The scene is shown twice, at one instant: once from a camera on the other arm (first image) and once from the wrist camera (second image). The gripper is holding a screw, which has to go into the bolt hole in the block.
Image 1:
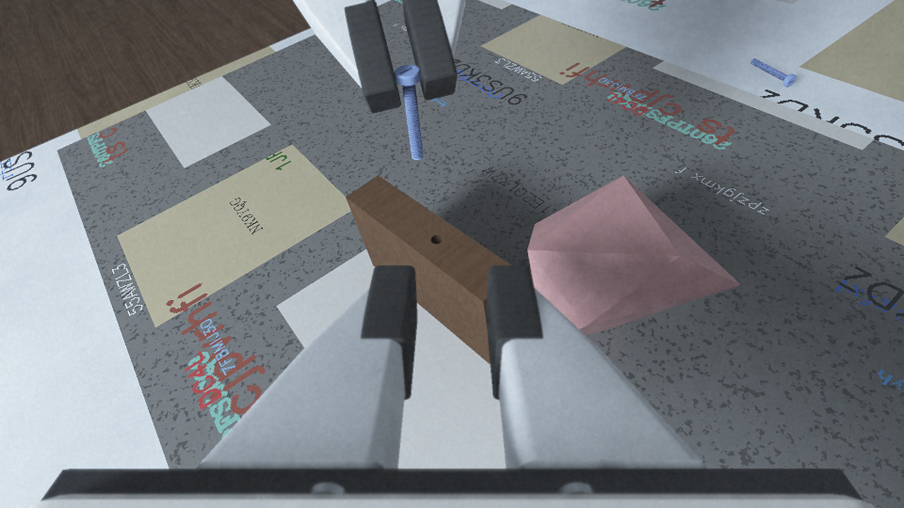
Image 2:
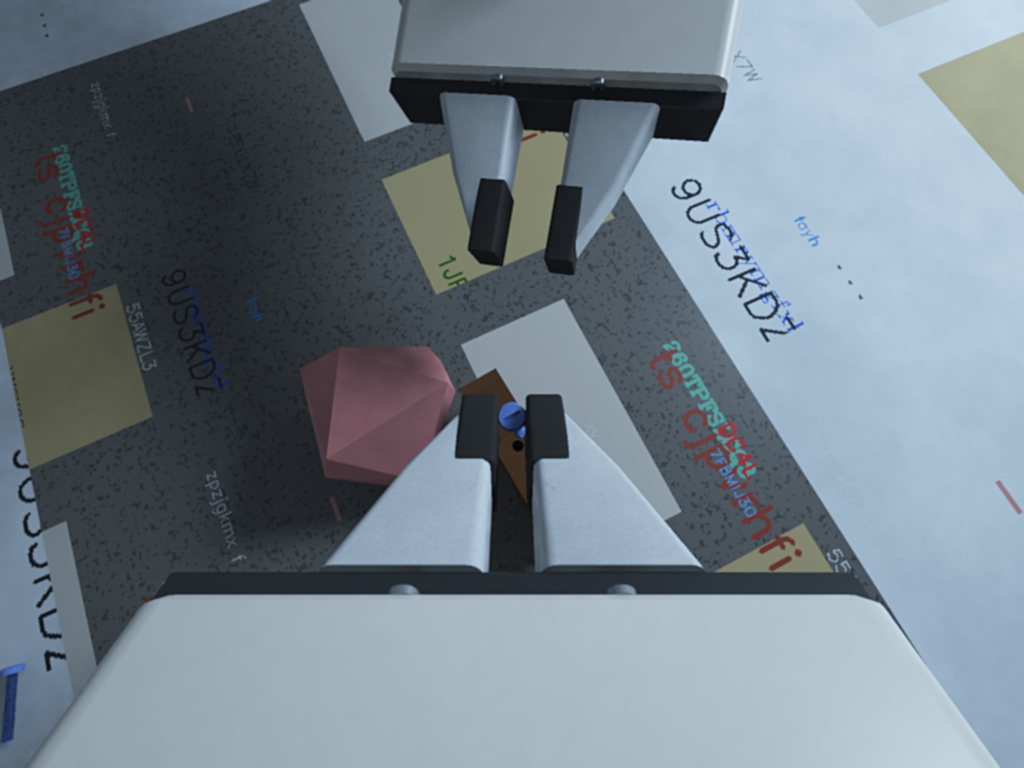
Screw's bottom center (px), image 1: (417, 156)
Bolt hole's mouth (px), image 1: (437, 239)
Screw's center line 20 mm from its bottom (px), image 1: (410, 102)
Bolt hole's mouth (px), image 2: (517, 445)
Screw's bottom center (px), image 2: (519, 432)
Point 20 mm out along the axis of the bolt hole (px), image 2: (518, 439)
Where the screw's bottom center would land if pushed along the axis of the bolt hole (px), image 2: (518, 446)
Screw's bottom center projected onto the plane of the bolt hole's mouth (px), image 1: (436, 239)
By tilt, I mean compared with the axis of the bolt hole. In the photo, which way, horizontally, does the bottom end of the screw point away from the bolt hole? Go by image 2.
Right
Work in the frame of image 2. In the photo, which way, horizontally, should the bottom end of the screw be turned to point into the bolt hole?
Left
